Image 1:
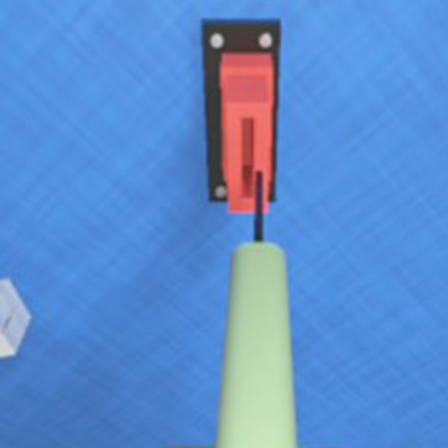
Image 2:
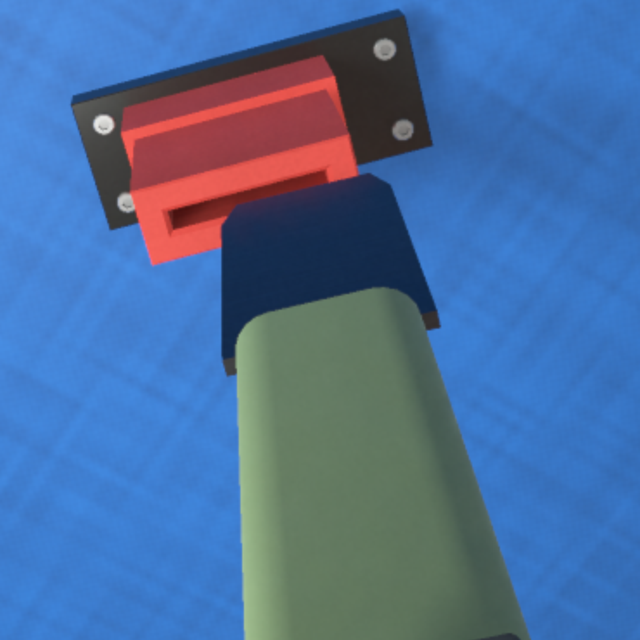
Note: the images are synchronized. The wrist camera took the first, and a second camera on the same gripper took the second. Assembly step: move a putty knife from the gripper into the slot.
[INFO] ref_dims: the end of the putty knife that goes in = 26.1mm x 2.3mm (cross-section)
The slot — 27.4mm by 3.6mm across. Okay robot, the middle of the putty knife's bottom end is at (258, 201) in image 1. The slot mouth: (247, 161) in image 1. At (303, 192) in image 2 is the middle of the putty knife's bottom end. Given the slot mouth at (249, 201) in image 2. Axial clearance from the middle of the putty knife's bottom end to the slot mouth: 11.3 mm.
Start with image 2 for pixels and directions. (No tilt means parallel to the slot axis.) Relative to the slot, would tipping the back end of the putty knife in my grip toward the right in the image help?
Yes

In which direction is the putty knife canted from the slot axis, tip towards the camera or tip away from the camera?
Towards

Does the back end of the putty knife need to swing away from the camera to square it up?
No

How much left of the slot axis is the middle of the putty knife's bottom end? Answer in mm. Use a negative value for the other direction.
-9

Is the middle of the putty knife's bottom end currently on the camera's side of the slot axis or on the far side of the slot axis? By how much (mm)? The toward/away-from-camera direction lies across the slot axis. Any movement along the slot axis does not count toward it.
Camera's side, 3 mm

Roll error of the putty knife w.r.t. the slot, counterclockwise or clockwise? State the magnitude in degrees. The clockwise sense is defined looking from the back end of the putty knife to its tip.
0.0°
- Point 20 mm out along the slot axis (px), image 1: (248, 188)
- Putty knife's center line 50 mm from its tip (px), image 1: (257, 280)
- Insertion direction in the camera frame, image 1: [-0.01, -0.63, 0.78]
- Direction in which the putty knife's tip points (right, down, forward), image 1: [0.02, -0.59, 0.81]
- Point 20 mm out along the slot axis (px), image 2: (258, 247)
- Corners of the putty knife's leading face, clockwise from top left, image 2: (236, 204), (369, 172), (370, 179), (238, 211)
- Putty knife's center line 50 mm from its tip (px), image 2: (332, 353)
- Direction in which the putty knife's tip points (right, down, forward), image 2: [0.00, -0.34, 0.94]
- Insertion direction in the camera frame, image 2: [-0.04, -0.30, 0.95]
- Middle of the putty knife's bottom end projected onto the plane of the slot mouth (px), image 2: (295, 169)
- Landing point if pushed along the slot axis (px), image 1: (257, 186)

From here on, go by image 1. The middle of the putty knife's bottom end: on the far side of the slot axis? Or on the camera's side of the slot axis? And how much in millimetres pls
Far side, 9 mm

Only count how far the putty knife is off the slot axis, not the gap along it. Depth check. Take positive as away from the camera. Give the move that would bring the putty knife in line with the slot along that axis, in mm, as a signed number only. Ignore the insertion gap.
-9
